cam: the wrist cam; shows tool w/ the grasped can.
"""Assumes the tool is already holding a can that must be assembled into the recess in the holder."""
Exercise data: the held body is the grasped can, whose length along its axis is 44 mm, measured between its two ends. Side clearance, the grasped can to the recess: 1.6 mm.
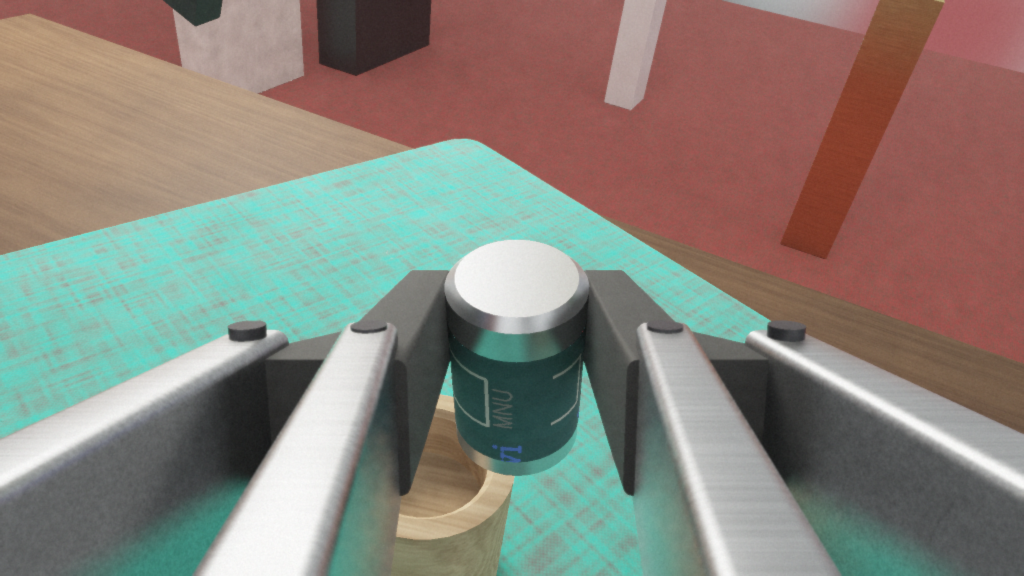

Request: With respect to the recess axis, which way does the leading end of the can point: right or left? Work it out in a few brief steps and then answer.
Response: Leading end at (516, 431)
30 mm back along its center line: (516, 331)
If it were straight, that would be at (535, 327)
The difference has a component of 18.2 px left
At about 5.11 px/mm, that's 18.2 / 5.11 = 3.6 mm
Its top leans asin(3.6 / 30) = 7° that way, so its leading end points right
=> Right

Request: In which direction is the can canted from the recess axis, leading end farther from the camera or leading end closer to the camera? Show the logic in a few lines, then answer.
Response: If it were straight, the can would be seen about 43° from end-on
It's seen about 39° from end-on
Its top leans 43 - 39 = 4° closer to the camera, so its leading end points farther from the camera
=> Farther

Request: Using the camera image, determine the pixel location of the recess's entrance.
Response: (424, 458)

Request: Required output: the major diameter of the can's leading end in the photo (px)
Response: 102 px

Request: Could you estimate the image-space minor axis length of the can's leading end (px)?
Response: 80 px

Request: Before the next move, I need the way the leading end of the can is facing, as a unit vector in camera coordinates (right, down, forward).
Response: [0.00, 0.77, 0.64]

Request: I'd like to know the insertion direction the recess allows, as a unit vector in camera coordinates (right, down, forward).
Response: [-0.12, 0.80, 0.59]

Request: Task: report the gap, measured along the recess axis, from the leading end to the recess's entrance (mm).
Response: 13.5 mm

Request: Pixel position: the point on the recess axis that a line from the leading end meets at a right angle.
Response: (427, 418)
